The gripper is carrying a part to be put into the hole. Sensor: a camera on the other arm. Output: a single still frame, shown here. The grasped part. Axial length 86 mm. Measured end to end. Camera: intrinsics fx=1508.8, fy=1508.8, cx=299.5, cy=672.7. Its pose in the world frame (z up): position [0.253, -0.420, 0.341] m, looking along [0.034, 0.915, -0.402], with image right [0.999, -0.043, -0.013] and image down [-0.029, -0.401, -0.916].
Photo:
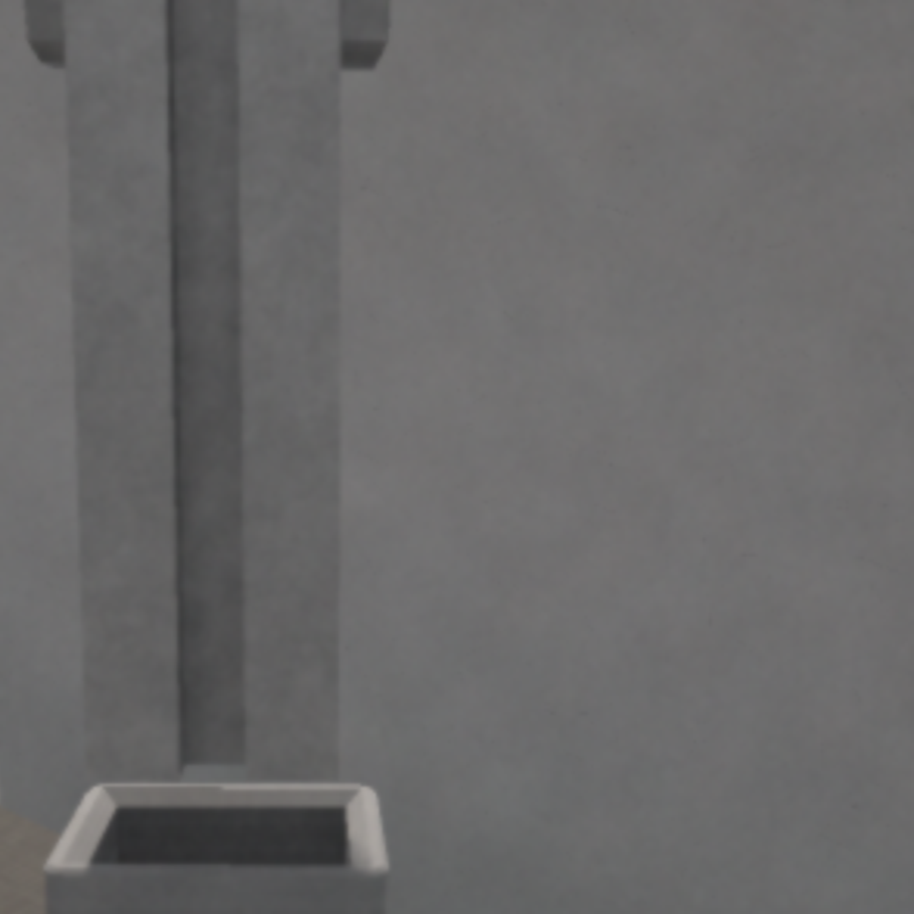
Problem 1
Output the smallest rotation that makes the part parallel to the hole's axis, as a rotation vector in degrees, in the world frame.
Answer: [0, 0, 0]

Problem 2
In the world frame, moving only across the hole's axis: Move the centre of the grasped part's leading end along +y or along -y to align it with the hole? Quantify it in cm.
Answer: +y, 0.11 cm

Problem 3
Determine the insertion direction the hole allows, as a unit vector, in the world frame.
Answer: [-0.02, -0.24, -0.97]

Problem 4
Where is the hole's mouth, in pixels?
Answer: [224, 822]

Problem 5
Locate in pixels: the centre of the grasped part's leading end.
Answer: [220, 752]

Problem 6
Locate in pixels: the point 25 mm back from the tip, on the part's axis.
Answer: [216, 457]

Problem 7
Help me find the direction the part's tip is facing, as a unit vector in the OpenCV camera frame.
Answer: [0.00, 0.98, 0.17]

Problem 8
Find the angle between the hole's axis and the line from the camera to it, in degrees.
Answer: 74°

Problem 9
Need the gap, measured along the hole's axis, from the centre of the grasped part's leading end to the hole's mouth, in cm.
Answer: 0.65 cm

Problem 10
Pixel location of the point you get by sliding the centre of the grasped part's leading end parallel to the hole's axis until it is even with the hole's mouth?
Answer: [220, 826]

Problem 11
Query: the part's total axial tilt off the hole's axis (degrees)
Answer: 0°
